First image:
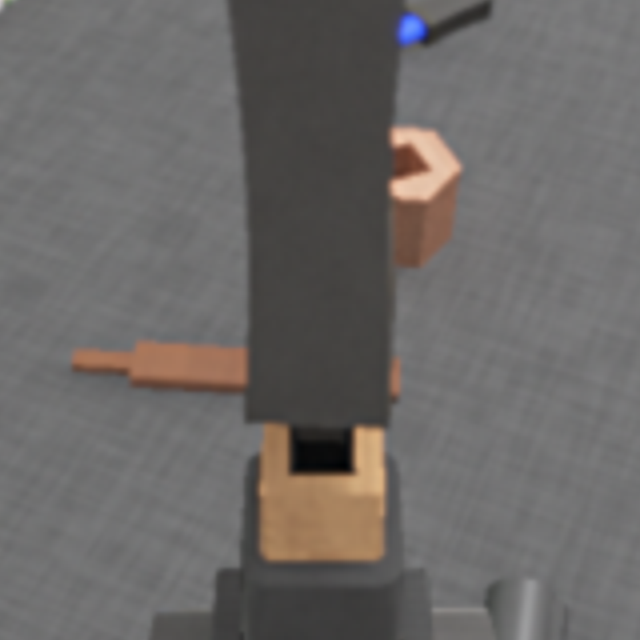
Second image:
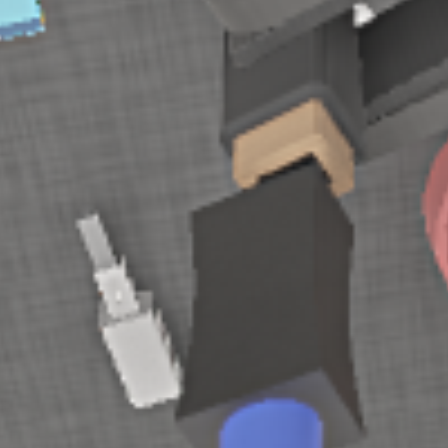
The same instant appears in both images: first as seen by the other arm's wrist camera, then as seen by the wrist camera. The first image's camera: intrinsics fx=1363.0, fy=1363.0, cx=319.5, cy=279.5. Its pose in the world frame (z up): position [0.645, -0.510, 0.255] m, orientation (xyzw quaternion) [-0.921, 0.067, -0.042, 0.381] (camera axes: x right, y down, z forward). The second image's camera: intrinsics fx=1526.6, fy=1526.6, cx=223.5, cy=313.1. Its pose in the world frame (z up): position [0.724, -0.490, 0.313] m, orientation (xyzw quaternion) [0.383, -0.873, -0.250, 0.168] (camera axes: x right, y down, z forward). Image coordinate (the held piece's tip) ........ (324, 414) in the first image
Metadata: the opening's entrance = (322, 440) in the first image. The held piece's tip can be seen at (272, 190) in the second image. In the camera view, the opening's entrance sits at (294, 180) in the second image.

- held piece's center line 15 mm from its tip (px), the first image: (324, 217)
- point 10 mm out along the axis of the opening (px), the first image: (322, 314)
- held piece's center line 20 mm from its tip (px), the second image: (271, 328)
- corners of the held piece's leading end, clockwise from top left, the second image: (241, 188), (290, 169), (304, 192), (255, 211)
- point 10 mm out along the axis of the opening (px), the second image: (295, 245)
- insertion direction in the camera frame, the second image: [0.02, -0.65, 0.76]
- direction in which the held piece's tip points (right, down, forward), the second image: [0.03, -0.66, 0.75]
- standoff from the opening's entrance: 0.2 mm
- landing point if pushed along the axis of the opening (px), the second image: (272, 189)
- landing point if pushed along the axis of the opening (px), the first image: (324, 416)
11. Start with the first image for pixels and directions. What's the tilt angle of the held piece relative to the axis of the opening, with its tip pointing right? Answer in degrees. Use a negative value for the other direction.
0
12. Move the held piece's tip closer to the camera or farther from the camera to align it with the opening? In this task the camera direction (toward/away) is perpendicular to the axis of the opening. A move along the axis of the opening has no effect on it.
closer
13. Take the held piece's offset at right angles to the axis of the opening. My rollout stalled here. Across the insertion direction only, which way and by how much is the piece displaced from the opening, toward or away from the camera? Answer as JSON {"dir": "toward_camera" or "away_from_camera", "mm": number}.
{"dir": "away_from_camera", "mm": 2.3}
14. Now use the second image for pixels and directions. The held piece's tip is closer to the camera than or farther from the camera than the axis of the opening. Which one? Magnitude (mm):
1.0 mm farther
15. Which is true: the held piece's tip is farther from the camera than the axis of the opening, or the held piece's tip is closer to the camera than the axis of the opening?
farther
